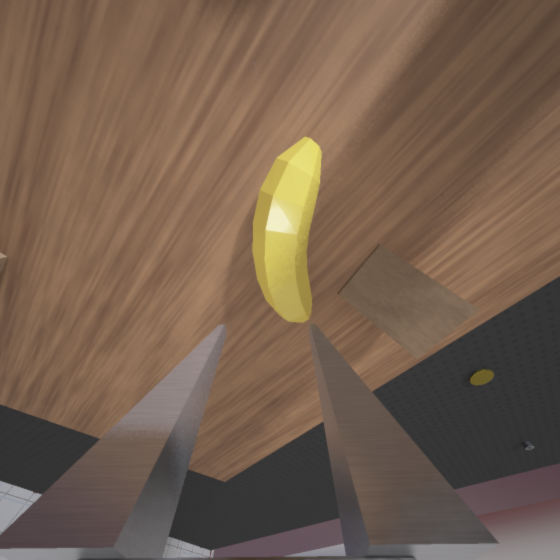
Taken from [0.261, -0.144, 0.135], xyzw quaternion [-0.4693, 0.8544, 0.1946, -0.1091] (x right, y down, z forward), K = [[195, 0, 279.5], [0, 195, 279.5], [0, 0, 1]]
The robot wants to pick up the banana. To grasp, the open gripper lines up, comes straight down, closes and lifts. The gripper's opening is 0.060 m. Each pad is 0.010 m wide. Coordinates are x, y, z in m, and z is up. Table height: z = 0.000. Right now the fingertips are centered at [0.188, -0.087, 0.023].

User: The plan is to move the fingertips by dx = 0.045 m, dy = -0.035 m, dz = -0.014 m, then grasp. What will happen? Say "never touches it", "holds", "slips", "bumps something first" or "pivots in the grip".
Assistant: holds

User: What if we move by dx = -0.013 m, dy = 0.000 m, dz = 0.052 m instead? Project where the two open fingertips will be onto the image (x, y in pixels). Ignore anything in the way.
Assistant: [217, 413] and [335, 411]

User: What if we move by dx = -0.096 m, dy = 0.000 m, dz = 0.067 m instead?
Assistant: [301, 509] and [401, 508]

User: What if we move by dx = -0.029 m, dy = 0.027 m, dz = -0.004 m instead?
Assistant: [223, 362] and [295, 361]

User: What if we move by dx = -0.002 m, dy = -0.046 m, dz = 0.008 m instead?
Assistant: [282, 308] and [376, 307]
